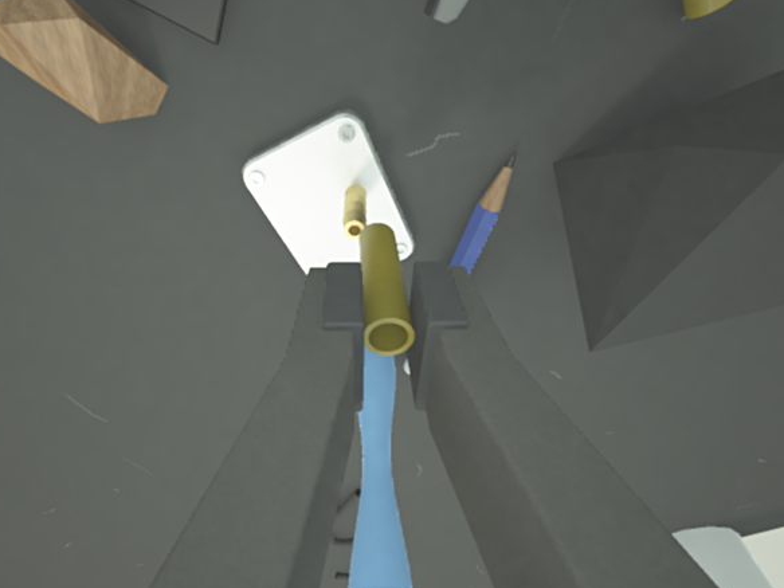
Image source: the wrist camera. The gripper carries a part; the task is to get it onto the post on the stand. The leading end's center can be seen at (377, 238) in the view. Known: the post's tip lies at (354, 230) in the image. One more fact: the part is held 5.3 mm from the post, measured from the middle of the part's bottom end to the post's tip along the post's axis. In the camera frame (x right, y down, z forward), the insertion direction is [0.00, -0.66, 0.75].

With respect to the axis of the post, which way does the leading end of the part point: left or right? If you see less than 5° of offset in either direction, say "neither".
neither

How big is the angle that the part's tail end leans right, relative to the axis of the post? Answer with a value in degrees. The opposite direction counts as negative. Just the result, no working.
1.8

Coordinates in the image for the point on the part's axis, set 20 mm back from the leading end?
(381, 279)

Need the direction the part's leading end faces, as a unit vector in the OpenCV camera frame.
[-0.03, -0.66, 0.75]

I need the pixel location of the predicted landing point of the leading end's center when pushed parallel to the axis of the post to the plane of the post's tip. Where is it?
(376, 229)

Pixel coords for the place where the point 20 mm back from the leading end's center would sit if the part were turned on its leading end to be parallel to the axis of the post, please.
(379, 279)
